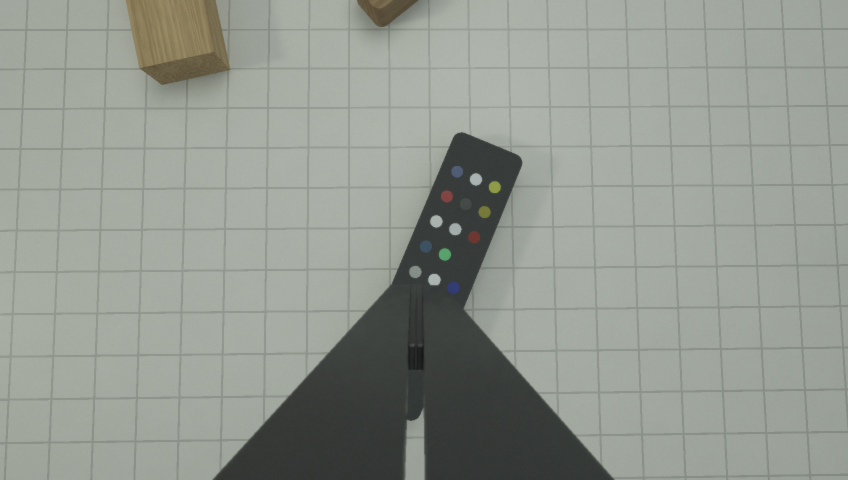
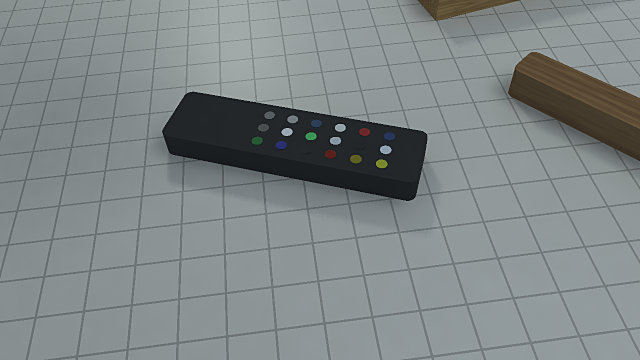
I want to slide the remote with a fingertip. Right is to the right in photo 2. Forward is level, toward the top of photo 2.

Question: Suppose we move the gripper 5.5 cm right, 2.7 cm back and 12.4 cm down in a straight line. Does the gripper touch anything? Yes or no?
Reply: No
